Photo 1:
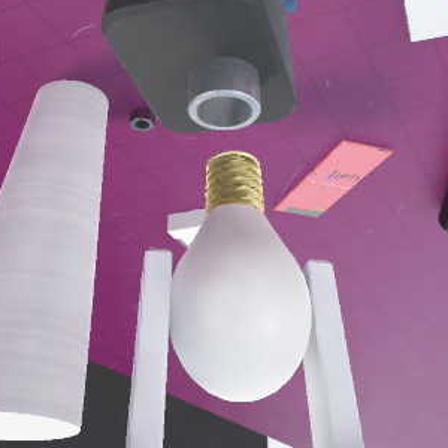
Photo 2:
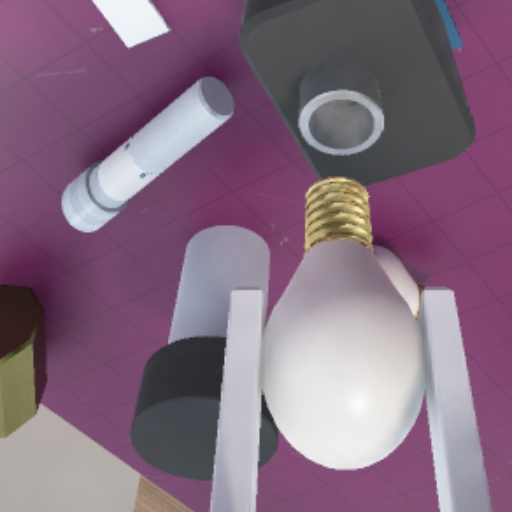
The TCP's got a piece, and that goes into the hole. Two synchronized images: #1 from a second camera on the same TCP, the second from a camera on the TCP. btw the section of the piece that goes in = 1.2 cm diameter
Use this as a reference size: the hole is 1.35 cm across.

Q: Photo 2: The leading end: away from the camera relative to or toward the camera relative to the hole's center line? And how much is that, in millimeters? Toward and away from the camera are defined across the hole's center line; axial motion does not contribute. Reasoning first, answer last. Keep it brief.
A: Photo 2: leading end at (336, 194), hole at (341, 124)
Photo 1: leading end at (233, 165), hole at (224, 112)
Let g be the gap along the axis, d the offset away from photo 2's camera, and s the offset to the right in photo 2
s ≈ -1.6 mm
In photo 2 it looks 12.2 mm out along the axis: 0.7 g + 0.71 d + 0.01 s = 12.2
In photo 1 it looks 10.8 mm out along the axis: 0.86 g - 0.51 d - 0.05 s = 10.8
Solving: g = 14.3 mm, d = 3.1 mm
Final answer: Away, 3.1 mm
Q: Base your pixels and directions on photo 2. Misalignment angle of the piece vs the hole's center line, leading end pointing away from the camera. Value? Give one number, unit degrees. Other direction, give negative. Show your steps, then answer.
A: If it were straight, the piece would be seen about 50° from end-on
It's seen about 57° from end-on
Its back end leans 57 - 50 = 7° away from the camera, so its leading end points toward the camera
Final answer: -7
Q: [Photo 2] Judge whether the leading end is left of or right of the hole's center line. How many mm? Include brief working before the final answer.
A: Leading end at (336, 194), hole at (341, 124)
Gap along the axis ≈ 14.3 mm
Pushed straight in, it lands at (334, 136)
Its miss has a component of 7.6 px left
Scale that way ≈ 4.88 px/mm
Offset = 7.6 / 4.88 = 1.6 mm
Final answer: Left, 1.6 mm
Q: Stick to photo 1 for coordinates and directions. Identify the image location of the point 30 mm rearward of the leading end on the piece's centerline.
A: (239, 327)
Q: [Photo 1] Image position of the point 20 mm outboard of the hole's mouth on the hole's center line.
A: (224, 198)
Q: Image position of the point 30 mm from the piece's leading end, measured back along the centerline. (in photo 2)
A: (343, 383)
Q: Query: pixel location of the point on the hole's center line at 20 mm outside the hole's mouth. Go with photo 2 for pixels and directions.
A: (346, 209)
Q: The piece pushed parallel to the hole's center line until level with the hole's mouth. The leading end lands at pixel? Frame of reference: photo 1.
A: (231, 105)
